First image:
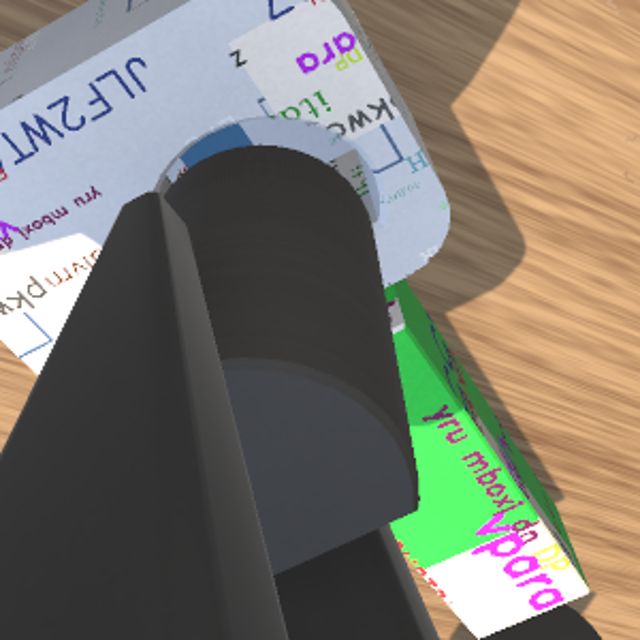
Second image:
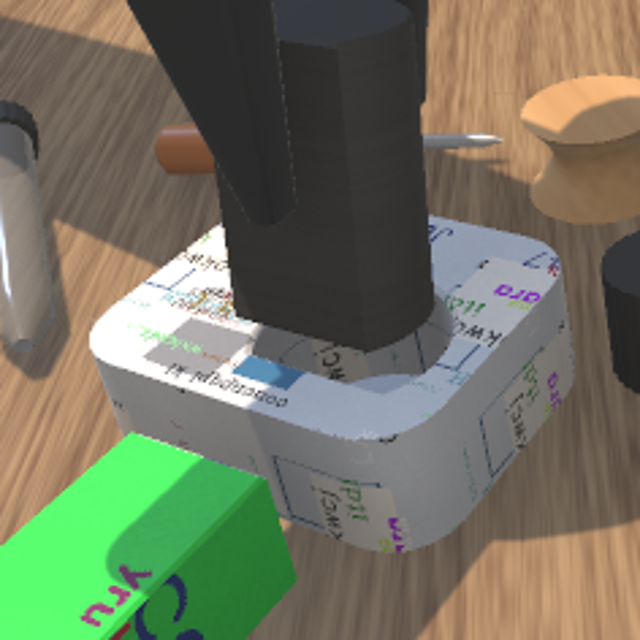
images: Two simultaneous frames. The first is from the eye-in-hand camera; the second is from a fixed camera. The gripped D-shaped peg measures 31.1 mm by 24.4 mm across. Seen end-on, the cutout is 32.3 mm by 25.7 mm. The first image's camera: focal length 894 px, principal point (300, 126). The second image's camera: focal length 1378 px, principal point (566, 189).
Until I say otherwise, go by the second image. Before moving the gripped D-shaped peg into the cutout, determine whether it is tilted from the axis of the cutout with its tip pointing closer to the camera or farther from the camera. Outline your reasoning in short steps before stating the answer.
Tip at (335, 313)
30 mm back along its center line: (316, 132)
If it were straight, that would be at (294, 146)
The difference has a component of 12.2 px farther from the camera
At about 3.09 px/mm, that's 12.2 / 3.09 = 3.9 mm
Its back end leans asin(3.9 / 30) = 7° that way, so its tip points closer to the camera
=> Closer
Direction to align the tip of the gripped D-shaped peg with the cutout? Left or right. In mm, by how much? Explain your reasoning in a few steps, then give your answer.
Tip at (335, 313), cutout at (351, 334)
Gap along the axis ≈ 4.1 mm
Pushed straight in, it lands at (340, 334)
Its miss has a component of 10.5 px left
Scale that way ≈ 6.44 px/mm
Offset = 10.5 / 6.44 = 1.6 mm
=> Right, 1.6 mm
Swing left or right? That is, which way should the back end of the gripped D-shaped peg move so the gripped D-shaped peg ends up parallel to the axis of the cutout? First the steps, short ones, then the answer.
Tip at (335, 313)
30 mm back along its center line: (316, 132)
If it were straight, that would be at (294, 146)
The difference has a component of 25.5 px right
At about 6.92 px/mm, that's 25.5 / 6.92 = 3.7 mm
Its back end leans asin(3.7 / 30) = 7° that way, so its tip points left
=> Left
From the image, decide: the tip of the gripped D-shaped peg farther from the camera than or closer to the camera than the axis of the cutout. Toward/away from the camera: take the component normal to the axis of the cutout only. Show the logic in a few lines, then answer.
The second image: tip at (335, 313), cutout at (351, 334)
The first image: tip at (262, 246), cutout at (269, 220)
Let g be the gap along the axis, d the offset away from the second image's camera, and s the offset to the right in the second image
s ≈ -1.6 mm
In the second image it looks 3.9 mm out along the axis: 0.82 g + 0.57 d = 3.9
In the first image it looks -1.4 mm across the axis (right is positive): -0.94 d + 0.35 s = -1.4
Solving: g = 4.1 mm, d = 0.9 mm
=> Farther
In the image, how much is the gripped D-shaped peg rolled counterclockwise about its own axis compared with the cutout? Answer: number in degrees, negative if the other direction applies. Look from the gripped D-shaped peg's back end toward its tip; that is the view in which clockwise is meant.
+1
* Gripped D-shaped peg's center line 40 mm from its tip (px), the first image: (251, 449)
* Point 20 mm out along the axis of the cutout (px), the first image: (281, 317)
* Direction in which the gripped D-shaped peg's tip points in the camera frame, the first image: [-0.01, -0.37, 0.93]
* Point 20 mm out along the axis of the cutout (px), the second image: (326, 228)
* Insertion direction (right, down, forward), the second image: [0.11, 0.85, 0.51]
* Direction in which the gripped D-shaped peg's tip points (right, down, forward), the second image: [0.03, 0.93, 0.37]
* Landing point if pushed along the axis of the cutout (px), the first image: (260, 228)
